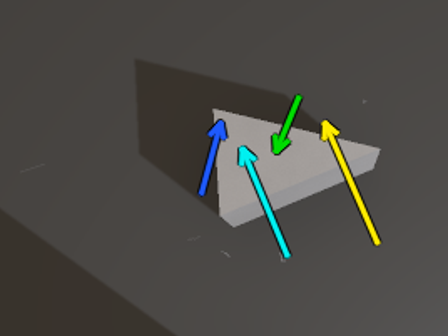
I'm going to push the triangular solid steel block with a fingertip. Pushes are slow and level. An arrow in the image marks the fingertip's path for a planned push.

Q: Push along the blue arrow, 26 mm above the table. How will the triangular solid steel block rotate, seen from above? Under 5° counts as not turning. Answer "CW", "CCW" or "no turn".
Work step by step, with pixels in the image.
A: The push goes from (201, 193) to (220, 122).
In the image, it goes mostly up.
The center of mass is at (275, 167).
The push's line passes left of the center of mass.
Pushing up, left of the center of mass, turns it clockwise.
Answer: CW
